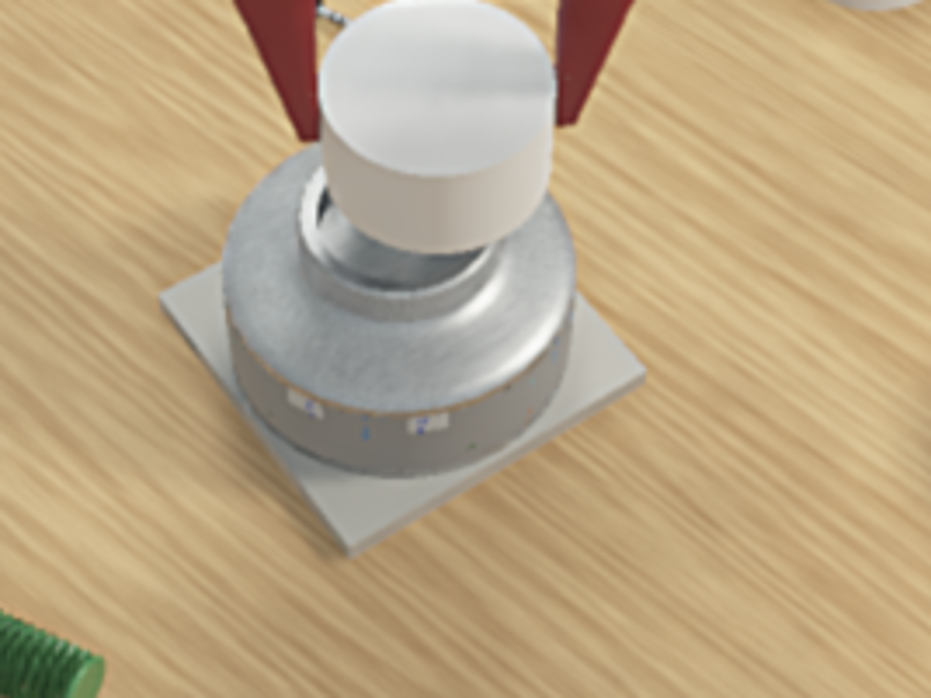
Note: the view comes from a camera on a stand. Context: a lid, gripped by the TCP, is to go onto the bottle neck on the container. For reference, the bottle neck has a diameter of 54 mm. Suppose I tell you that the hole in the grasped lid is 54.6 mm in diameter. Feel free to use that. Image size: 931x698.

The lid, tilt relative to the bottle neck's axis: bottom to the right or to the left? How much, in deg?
0.0 deg
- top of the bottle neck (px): [399, 212]
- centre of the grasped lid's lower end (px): [436, 162]
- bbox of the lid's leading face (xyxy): [323, 76, 549, 254]
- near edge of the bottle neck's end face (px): [398, 292]
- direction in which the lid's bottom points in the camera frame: [-0.04, 0.61, 0.79]
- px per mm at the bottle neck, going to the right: 3.8
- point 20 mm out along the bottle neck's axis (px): [398, 166]
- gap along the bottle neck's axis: 0.0205 m
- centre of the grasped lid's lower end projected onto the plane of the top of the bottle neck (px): [436, 211]
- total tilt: 0.0 deg
